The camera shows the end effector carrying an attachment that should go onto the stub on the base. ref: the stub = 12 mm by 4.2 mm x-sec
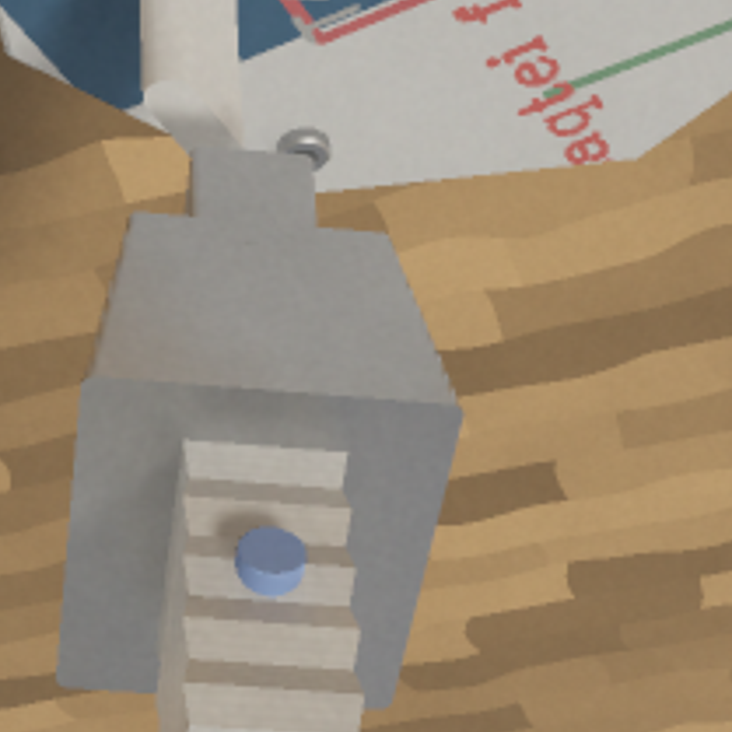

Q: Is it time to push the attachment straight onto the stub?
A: No. Tilt the attachment's rear end 17 degrees to the far side, pivoting on its leading end. Twist it 36 degrees counterclockwise, as seen from its rear end. Shift the attachment 3.0 mm left and 1.1 mm to the far side. Then push it straight on.
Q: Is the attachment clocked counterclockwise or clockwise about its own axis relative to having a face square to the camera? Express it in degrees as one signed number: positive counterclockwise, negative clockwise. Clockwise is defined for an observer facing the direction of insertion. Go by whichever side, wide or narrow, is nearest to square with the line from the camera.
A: -8
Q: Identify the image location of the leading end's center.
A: (239, 243)
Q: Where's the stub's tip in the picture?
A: (194, 127)
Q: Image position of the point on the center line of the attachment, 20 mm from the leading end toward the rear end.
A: (243, 413)
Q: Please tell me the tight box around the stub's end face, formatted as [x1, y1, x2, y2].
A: [143, 80, 244, 171]
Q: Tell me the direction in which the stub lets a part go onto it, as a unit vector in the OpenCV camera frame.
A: [-0.03, -0.91, 0.41]
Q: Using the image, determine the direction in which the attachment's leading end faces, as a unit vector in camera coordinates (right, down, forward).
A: [0.00, -0.76, 0.65]
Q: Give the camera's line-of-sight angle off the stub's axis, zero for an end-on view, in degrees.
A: 50
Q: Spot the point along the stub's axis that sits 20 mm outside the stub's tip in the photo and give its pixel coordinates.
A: (204, 337)
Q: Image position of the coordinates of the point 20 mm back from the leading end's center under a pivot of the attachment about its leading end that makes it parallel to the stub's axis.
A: (251, 466)
